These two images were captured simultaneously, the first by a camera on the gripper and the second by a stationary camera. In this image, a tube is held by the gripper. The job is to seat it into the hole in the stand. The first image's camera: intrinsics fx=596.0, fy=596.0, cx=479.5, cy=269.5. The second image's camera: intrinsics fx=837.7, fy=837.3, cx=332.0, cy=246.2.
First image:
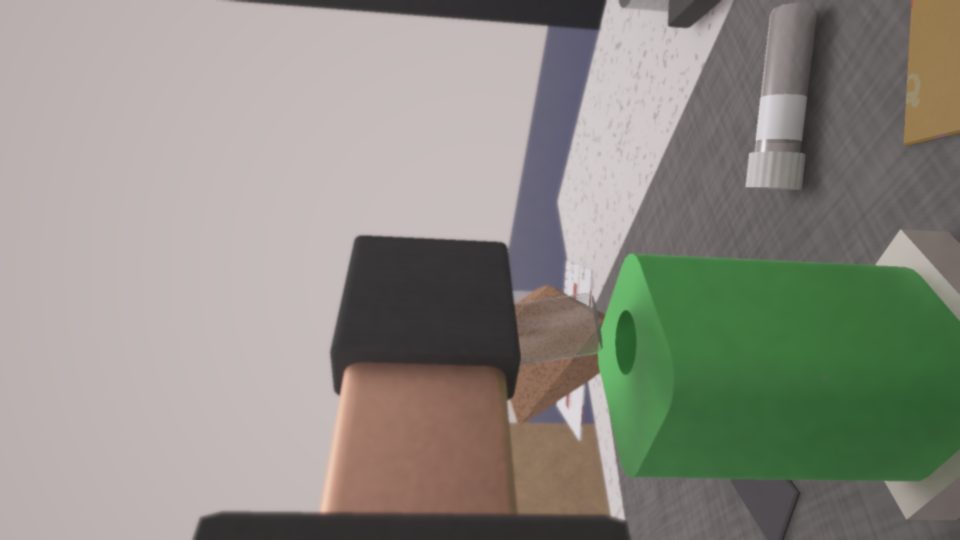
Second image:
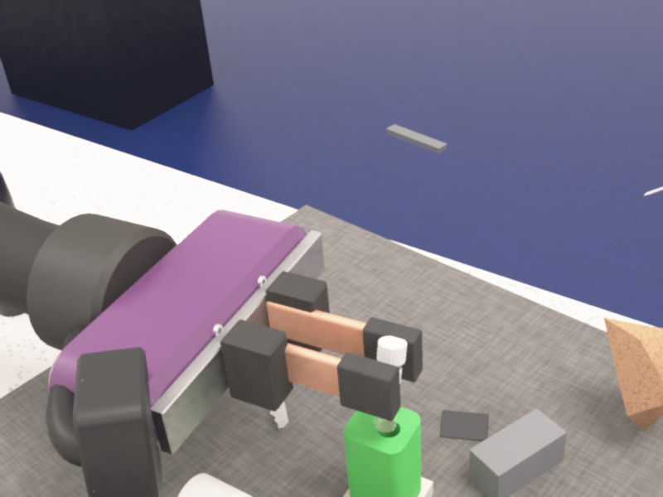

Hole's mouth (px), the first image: (625, 342)

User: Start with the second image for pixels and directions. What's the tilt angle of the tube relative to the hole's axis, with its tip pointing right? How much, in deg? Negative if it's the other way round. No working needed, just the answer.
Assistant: -7
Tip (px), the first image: (597, 321)

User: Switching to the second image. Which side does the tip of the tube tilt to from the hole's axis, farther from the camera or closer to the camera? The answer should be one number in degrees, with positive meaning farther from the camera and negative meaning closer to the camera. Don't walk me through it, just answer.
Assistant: -14

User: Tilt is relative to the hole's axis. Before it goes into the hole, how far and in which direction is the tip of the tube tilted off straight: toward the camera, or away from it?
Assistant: 14° toward the camera
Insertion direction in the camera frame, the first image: [1.00, 0.04, 0.08]
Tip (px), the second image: (384, 426)

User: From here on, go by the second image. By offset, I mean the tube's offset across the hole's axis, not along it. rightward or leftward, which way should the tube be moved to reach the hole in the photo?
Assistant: rightward
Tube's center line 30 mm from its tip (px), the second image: (391, 359)
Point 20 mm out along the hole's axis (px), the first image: (489, 337)
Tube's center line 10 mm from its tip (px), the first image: (527, 333)
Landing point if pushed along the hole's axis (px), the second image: (385, 435)
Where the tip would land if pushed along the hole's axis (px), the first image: (631, 323)
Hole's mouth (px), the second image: (388, 428)
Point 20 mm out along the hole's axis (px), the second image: (387, 392)

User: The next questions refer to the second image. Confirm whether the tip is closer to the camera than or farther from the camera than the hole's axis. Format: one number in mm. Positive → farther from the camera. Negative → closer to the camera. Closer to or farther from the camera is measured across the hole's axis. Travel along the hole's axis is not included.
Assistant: -3.4

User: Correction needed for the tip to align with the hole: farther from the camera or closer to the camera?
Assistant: Farther
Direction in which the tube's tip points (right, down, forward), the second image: [-0.06, 0.93, 0.35]
